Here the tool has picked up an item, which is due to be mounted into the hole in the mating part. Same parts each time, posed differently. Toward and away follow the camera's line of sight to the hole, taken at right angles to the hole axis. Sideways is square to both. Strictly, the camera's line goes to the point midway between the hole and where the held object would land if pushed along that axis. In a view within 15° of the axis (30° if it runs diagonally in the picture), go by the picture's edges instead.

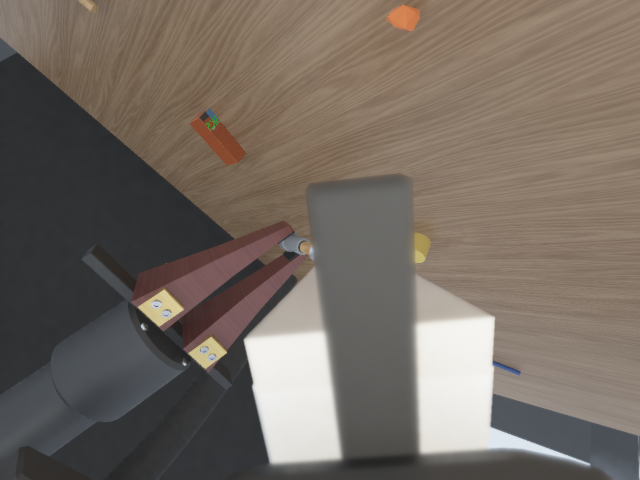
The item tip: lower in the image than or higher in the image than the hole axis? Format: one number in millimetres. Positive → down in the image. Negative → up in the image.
0

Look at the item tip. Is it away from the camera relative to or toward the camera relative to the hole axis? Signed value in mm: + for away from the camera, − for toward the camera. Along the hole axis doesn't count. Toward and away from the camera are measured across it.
0

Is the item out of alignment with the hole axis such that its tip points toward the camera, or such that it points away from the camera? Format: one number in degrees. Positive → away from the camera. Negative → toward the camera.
0

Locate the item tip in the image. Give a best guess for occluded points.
(304, 247)

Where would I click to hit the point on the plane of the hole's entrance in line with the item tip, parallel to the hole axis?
(303, 246)

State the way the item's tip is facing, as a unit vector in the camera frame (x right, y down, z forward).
[-0.58, -0.18, 0.80]

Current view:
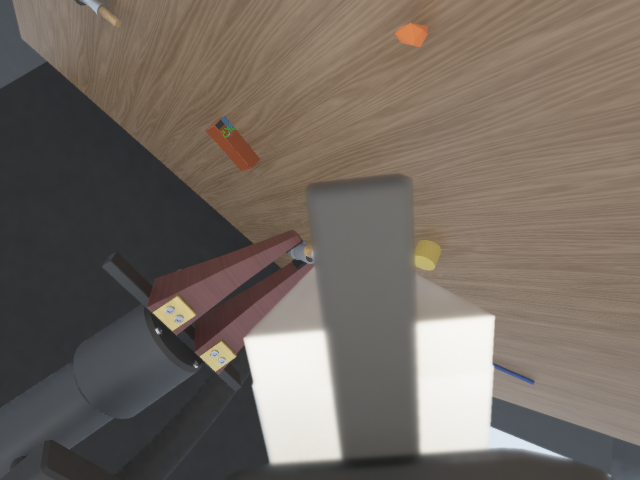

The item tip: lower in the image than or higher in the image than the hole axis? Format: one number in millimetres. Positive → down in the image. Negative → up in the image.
-2

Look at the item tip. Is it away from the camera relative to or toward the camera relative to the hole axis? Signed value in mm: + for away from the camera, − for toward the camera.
-5

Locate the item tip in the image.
(308, 250)

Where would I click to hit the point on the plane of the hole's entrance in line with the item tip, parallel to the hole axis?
(307, 250)

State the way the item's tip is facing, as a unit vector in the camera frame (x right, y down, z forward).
[-0.52, -0.13, 0.84]

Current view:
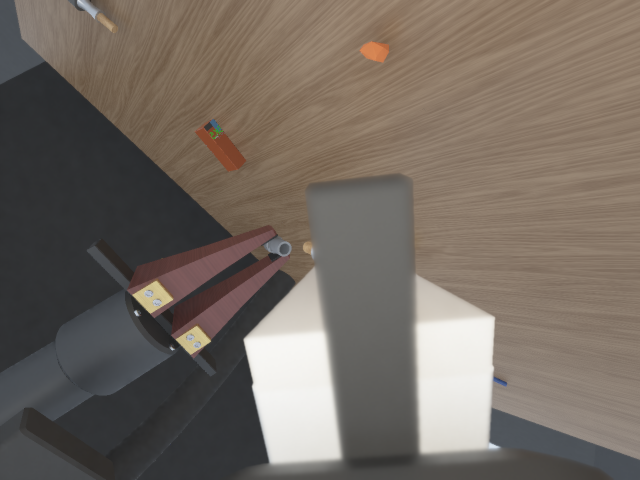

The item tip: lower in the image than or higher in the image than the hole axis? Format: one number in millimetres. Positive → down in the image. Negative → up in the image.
-8

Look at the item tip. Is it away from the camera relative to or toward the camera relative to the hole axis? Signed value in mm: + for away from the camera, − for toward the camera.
1

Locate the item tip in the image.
(307, 246)

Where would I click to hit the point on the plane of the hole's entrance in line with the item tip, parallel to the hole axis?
(290, 239)

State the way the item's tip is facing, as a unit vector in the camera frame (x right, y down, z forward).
[-0.53, -0.18, 0.83]

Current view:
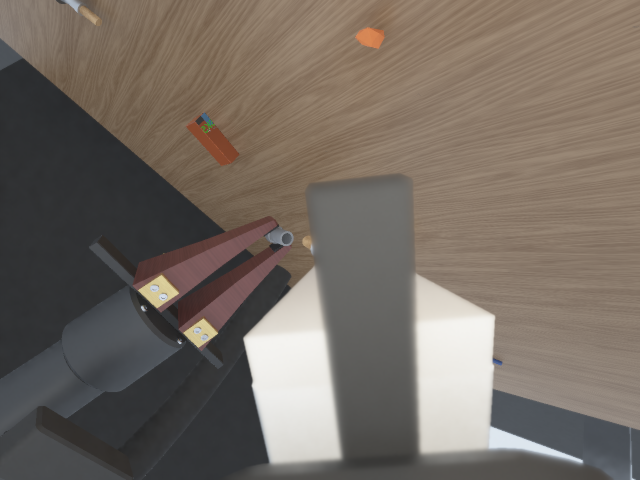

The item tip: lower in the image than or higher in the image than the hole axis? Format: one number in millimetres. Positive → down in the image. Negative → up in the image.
-3

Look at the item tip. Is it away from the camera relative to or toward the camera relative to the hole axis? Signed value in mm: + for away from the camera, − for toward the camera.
-2

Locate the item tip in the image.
(307, 241)

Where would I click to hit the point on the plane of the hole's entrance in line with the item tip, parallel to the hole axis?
(286, 233)

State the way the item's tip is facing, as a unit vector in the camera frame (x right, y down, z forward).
[-0.54, -0.26, 0.80]

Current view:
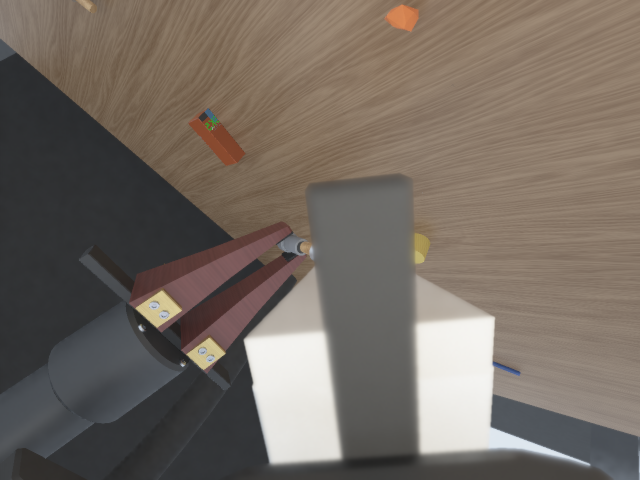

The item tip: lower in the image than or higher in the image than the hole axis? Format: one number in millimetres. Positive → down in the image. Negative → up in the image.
-1

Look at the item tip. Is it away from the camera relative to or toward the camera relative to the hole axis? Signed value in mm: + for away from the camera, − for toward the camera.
1

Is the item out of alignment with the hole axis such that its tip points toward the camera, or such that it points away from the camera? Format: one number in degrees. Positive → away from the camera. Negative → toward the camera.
0

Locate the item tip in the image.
(304, 246)

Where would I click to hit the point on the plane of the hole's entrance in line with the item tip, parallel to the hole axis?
(303, 246)

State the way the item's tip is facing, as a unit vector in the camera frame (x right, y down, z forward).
[-0.57, -0.18, 0.80]

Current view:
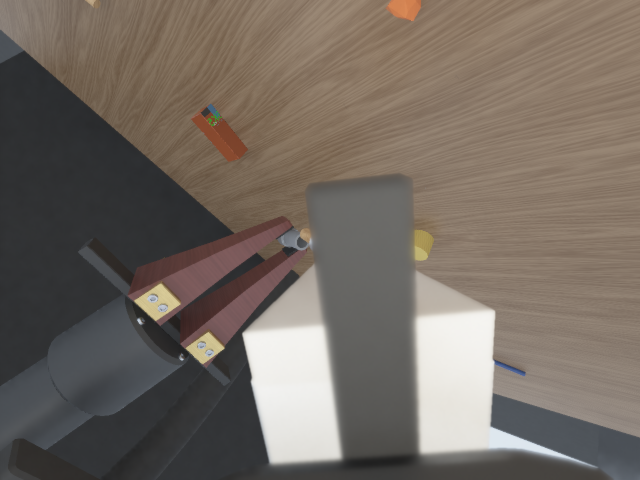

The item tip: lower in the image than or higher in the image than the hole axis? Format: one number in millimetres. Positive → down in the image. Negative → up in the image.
-6

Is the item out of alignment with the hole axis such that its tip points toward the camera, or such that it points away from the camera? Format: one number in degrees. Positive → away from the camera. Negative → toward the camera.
-6

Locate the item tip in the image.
(304, 233)

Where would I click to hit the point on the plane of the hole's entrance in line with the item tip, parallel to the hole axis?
(304, 233)

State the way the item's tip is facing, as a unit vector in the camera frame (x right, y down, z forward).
[-0.57, -0.37, 0.74]

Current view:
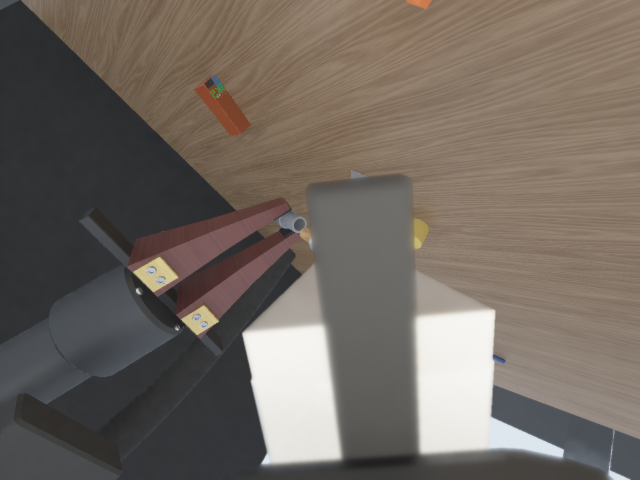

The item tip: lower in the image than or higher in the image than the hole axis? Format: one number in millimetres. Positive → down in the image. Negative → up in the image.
3

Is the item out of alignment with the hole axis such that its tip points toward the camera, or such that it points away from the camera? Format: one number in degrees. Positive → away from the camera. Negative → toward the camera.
-4

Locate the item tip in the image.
(304, 232)

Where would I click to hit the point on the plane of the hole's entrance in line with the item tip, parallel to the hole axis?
(298, 229)

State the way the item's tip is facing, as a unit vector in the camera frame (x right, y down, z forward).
[-0.57, -0.37, 0.74]

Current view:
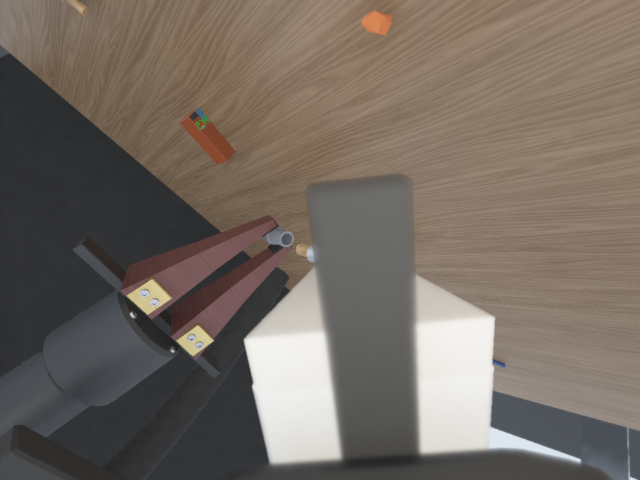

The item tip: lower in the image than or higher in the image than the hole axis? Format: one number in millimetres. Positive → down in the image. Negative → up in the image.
3

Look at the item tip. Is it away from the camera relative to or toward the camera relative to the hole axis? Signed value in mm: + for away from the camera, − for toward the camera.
2

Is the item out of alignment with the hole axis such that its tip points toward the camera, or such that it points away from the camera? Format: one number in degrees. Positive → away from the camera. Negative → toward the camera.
-3

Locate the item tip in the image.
(300, 248)

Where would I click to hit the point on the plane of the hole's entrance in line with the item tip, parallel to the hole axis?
(287, 243)

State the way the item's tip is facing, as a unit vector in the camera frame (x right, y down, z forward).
[-0.64, -0.15, 0.76]
